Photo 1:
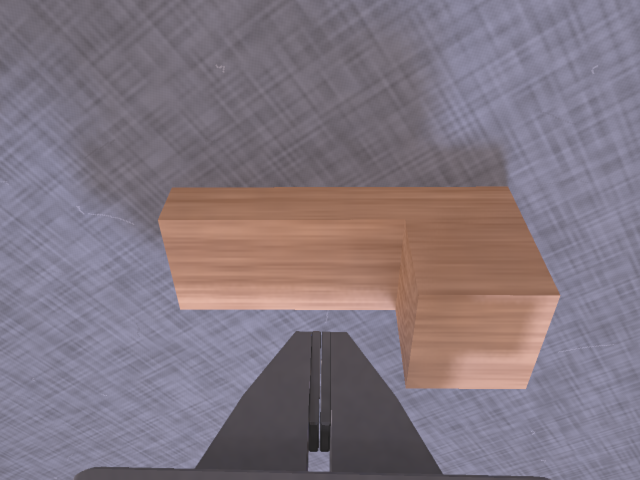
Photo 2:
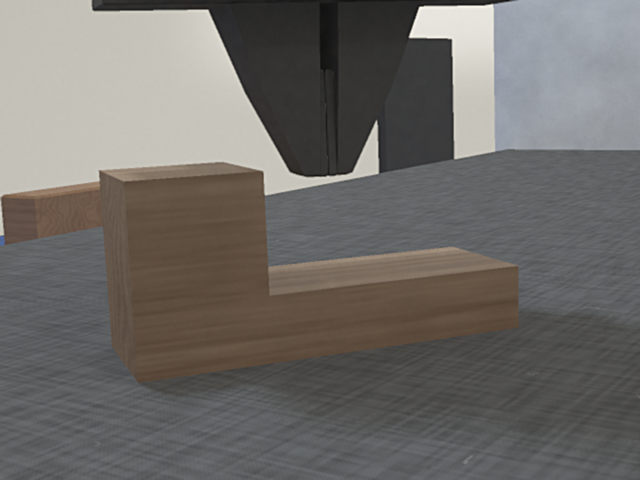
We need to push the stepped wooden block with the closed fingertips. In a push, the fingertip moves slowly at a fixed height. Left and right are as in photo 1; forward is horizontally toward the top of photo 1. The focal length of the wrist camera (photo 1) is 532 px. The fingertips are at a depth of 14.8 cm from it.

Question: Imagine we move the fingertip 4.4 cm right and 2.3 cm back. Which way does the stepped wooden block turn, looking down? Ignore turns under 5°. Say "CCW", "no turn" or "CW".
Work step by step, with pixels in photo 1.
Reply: The push goes from (321, 345) to (466, 397).
In photo 1, it goes mostly right.
The center of mass is at (381, 268). Projected to the push's height, it's at (388, 332).
The push's line passes below the center of mass.
Pushing right, below the center of mass, turns it counterclockwise.
Answer: CCW

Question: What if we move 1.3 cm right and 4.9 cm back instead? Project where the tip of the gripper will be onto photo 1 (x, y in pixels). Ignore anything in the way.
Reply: (359, 442)

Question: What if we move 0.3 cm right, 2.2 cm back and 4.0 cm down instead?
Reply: (332, 300)

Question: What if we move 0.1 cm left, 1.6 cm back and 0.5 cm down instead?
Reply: (317, 368)

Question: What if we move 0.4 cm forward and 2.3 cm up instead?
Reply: (319, 408)

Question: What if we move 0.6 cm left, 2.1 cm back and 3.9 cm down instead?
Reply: (306, 299)
